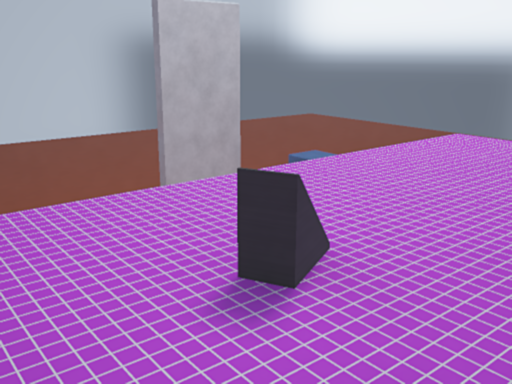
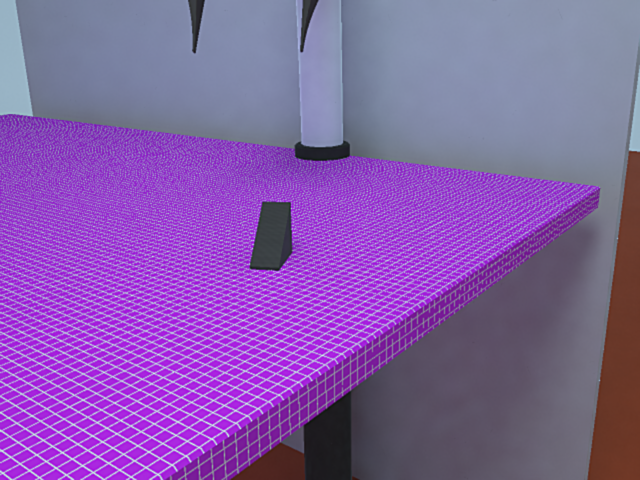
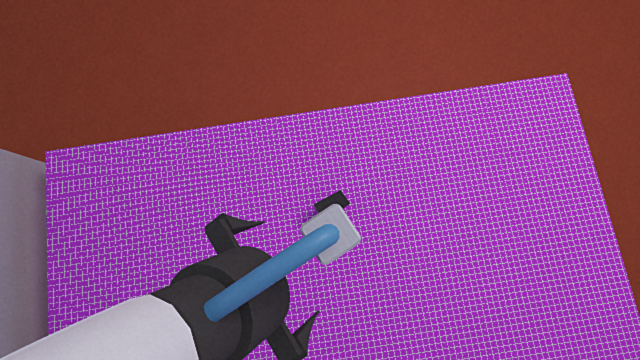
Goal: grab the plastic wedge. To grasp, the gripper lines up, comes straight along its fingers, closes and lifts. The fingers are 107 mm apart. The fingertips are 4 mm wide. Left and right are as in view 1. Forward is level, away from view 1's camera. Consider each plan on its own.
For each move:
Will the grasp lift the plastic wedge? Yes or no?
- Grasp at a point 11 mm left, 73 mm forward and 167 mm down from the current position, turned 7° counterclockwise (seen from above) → No
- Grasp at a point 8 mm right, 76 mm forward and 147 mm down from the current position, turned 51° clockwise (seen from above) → No
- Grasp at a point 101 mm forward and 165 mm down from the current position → Yes
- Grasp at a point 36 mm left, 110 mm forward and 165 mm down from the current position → Yes
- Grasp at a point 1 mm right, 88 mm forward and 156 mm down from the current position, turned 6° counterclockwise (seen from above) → Yes
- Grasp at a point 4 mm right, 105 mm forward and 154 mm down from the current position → No
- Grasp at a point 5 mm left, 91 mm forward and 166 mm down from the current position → Yes
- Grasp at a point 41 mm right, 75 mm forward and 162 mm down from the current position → No
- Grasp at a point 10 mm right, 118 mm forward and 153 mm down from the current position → No
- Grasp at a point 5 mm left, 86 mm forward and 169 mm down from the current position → Yes
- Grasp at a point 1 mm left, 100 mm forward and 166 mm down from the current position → Yes
